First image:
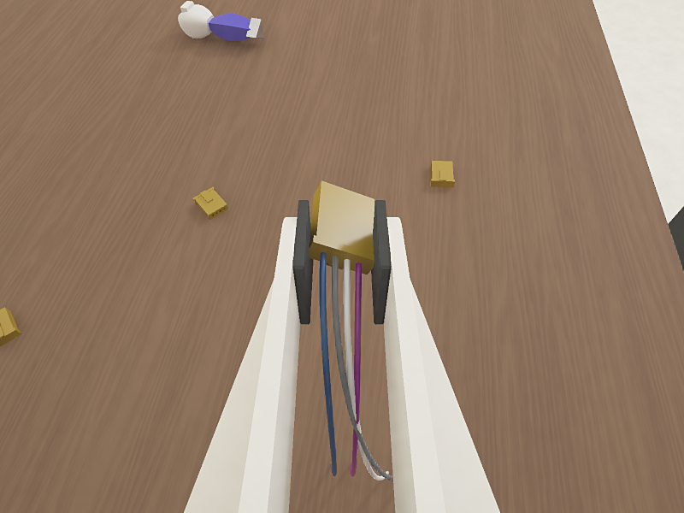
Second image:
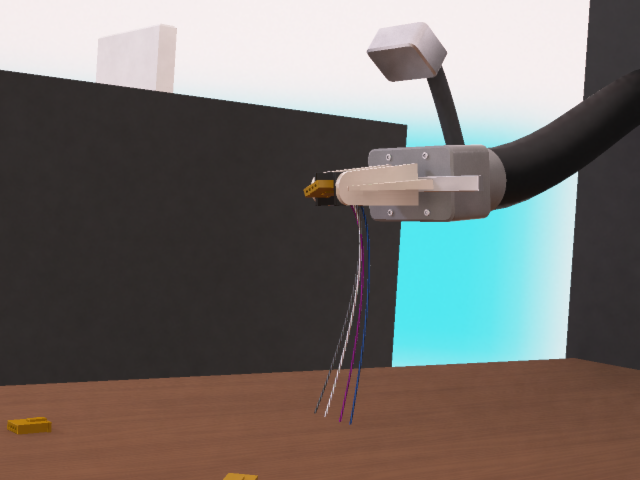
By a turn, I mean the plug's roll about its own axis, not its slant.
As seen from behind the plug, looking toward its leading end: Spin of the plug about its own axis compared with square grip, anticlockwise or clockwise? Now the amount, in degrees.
24° clockwise
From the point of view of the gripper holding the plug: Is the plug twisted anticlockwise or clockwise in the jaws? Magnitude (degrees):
24° clockwise
